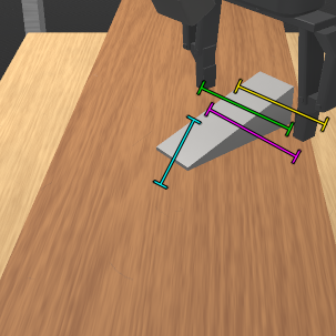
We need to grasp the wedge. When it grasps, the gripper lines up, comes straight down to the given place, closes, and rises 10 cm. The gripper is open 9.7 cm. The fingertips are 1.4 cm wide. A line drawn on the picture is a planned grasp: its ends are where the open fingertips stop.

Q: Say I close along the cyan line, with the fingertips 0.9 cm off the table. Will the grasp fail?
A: Yes
